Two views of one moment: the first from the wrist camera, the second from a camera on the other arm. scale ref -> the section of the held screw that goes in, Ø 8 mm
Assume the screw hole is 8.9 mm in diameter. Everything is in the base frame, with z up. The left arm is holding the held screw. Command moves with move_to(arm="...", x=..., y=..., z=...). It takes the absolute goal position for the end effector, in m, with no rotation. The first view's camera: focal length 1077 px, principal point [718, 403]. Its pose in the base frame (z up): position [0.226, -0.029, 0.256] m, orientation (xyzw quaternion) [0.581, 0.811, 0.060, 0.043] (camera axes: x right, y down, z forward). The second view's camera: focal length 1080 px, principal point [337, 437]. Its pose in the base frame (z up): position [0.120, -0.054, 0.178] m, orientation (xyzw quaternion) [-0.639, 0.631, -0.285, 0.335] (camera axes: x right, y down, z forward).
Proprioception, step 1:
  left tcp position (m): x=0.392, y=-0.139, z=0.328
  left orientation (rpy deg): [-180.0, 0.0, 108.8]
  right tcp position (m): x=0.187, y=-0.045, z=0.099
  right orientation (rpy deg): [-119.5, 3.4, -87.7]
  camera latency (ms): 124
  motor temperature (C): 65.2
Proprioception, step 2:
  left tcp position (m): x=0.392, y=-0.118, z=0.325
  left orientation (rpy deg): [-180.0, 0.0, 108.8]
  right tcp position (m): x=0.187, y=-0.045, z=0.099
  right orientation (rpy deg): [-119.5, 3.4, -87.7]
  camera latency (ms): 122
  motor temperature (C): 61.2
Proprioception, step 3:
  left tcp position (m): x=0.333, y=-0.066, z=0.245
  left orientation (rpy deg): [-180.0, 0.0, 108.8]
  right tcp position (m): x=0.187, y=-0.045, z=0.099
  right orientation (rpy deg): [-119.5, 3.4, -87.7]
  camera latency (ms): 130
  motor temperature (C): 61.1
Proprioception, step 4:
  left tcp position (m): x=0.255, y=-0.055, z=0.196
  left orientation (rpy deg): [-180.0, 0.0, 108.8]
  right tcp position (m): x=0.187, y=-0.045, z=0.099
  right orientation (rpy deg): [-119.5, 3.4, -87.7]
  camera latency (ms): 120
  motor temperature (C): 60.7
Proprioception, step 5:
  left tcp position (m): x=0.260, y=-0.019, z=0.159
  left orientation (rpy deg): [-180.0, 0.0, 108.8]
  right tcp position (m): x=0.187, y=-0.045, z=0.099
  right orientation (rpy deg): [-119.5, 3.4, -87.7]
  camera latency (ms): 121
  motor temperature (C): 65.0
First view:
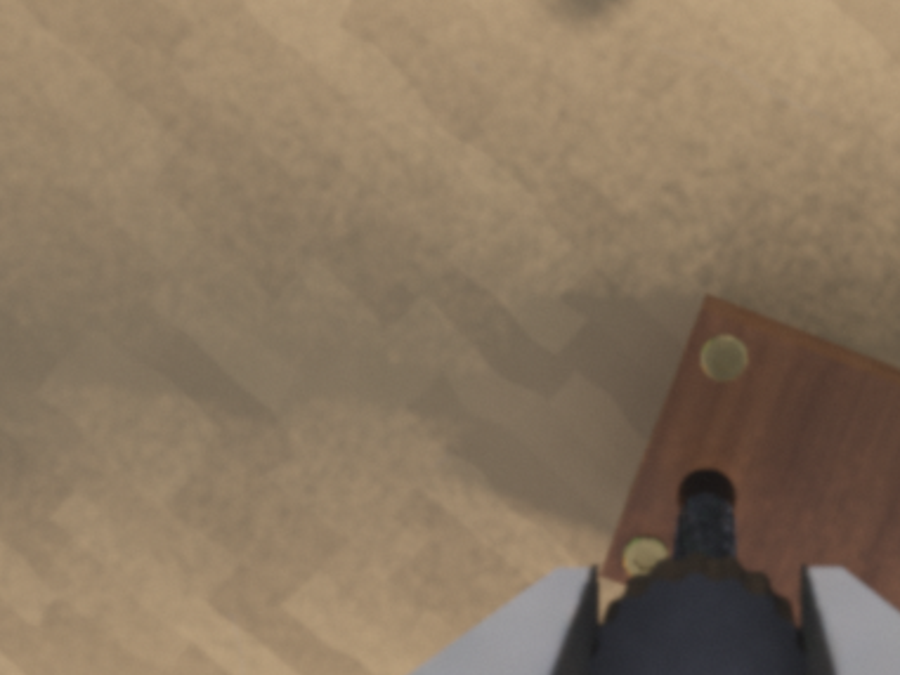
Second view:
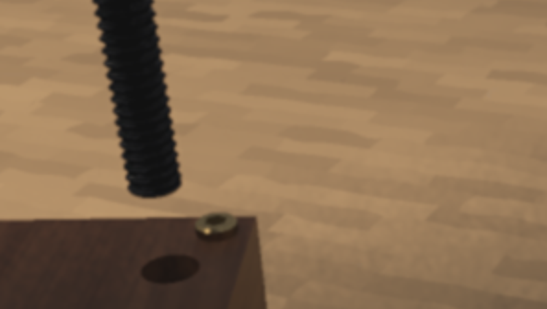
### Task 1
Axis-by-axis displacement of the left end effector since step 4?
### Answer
x=0.005, y=0.036, z=-0.037

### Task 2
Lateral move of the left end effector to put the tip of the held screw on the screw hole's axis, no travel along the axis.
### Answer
move_to(arm="left", x=0.260, y=-0.019, z=0.159)
